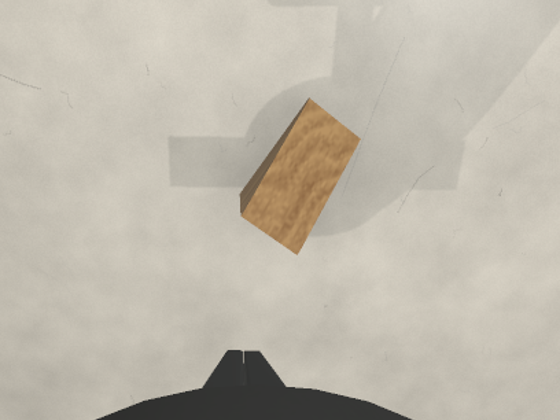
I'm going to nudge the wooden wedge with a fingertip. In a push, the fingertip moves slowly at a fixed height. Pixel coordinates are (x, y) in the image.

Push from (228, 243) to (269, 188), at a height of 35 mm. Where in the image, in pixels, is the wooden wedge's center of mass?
(291, 186)

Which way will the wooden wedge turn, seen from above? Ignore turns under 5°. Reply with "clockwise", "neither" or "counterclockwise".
clockwise
